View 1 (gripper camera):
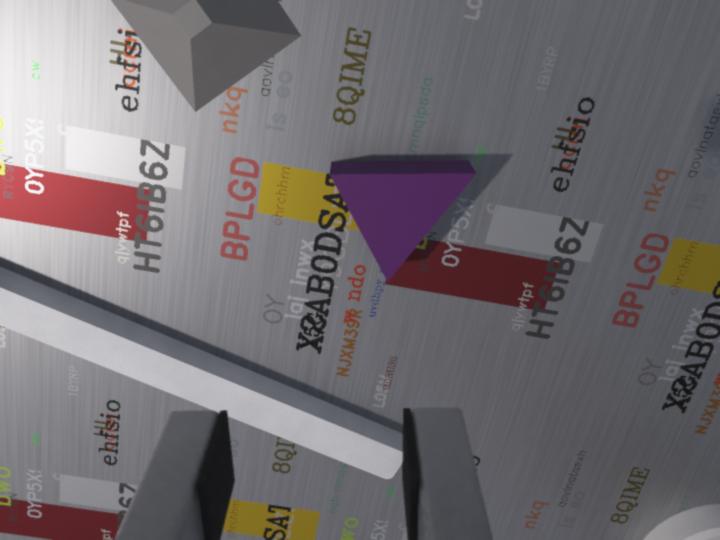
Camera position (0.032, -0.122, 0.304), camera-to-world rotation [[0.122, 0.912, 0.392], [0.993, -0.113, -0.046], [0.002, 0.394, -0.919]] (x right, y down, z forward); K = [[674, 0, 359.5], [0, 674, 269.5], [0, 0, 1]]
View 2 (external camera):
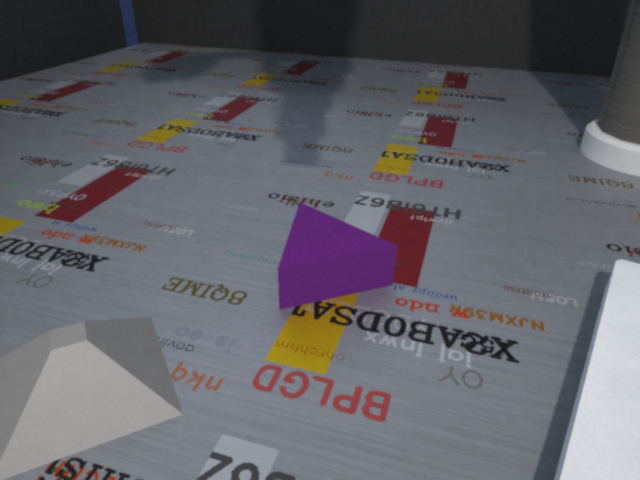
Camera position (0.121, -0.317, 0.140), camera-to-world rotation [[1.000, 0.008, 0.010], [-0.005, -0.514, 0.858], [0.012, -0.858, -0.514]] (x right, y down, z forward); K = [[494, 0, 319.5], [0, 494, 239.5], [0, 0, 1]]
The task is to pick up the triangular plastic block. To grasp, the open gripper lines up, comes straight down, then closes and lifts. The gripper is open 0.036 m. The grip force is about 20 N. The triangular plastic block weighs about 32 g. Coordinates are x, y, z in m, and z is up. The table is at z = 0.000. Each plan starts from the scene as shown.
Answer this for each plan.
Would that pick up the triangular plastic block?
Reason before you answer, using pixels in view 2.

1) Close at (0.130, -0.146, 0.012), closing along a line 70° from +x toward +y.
Open fingertips: (321, 316) and (347, 269)
Their height above the table: 0.012 m
Way in: a finger hits the triangular plastic block at (335, 246).
Answer: No

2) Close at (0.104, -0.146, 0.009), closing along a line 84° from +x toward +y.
Open fingertips: (266, 324) and (281, 273)
Their height above the table: 0.009 m
Way in: a finger hits the triangular plastic block at (289, 248).
Answer: No
